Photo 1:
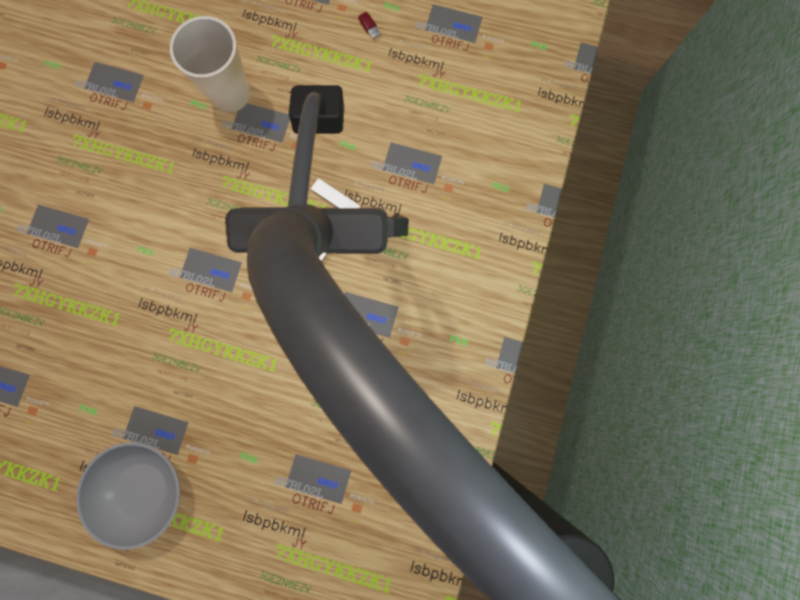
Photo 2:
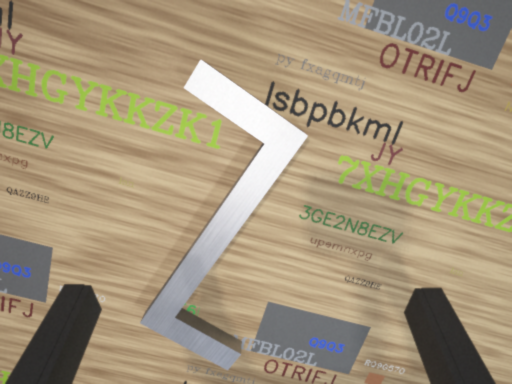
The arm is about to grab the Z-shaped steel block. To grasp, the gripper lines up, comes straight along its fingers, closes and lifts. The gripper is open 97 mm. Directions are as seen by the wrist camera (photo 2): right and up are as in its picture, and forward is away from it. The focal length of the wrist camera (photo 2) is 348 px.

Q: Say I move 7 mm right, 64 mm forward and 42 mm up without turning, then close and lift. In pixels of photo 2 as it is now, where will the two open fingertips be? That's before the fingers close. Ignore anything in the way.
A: [170, 172] and [366, 174]

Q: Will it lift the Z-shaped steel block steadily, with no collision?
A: No.

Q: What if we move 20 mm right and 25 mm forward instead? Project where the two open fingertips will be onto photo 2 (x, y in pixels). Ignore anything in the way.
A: [178, 277] and [430, 279]

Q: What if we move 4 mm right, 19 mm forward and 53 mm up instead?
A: [130, 135] and [395, 138]

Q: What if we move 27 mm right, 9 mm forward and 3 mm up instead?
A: [188, 280] and [475, 283]

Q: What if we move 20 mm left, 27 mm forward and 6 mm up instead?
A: [77, 260] and [326, 263]
